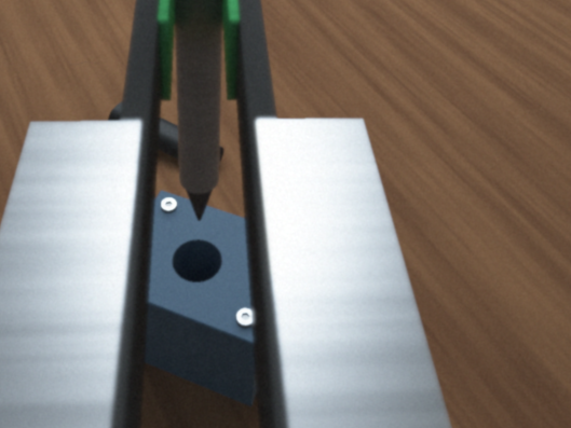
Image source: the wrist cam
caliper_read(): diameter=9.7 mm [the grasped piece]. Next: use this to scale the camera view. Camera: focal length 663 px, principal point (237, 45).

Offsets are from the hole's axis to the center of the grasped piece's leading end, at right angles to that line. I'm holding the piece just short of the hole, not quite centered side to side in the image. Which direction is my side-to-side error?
Rightward.
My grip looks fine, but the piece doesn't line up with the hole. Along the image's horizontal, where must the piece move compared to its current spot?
To the left of it.
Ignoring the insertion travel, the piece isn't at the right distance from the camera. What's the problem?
It's too close to the camera.
